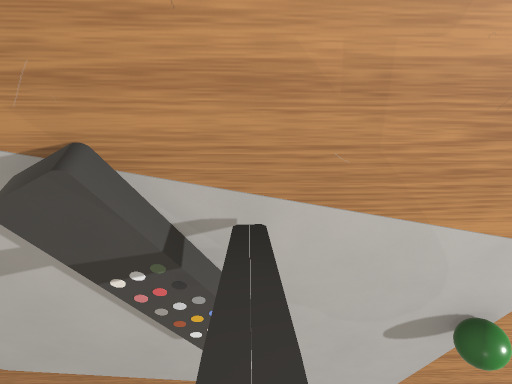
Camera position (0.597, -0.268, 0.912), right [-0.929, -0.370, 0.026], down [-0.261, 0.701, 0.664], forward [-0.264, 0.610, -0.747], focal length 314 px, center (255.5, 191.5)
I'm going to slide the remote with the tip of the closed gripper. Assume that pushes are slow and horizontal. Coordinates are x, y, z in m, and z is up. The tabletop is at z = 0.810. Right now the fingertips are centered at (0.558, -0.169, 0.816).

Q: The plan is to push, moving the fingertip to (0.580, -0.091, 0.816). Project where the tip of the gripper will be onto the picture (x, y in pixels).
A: (165, 303)

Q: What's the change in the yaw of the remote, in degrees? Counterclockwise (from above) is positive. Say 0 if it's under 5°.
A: -26

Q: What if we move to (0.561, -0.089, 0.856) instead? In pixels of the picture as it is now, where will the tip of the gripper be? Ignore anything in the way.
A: (188, 383)

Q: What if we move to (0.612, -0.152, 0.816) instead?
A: (120, 223)
